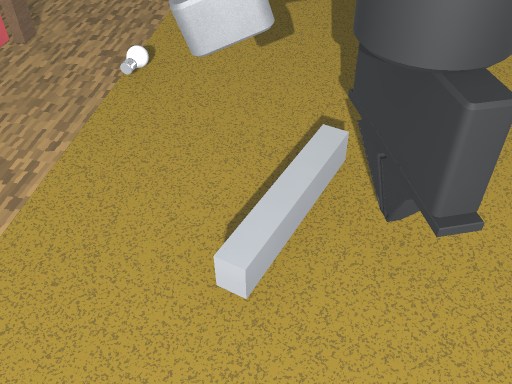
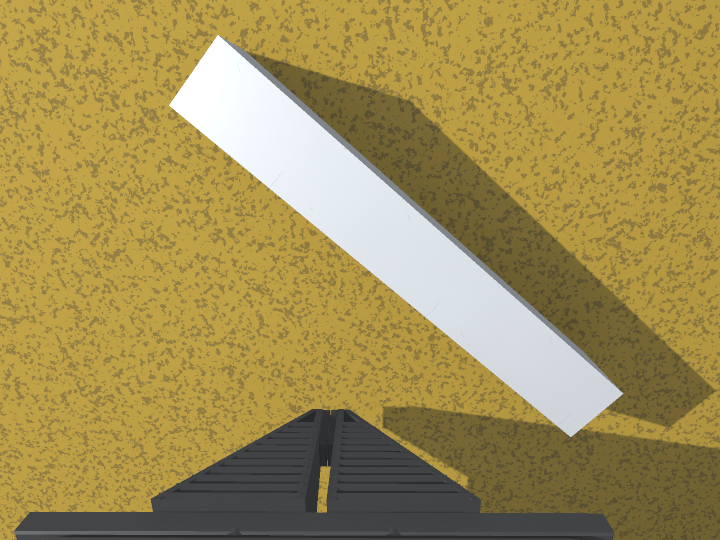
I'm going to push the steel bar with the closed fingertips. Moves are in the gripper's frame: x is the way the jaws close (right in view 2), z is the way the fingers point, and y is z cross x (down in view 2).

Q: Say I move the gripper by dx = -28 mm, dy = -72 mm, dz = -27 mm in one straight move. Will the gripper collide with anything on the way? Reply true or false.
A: false
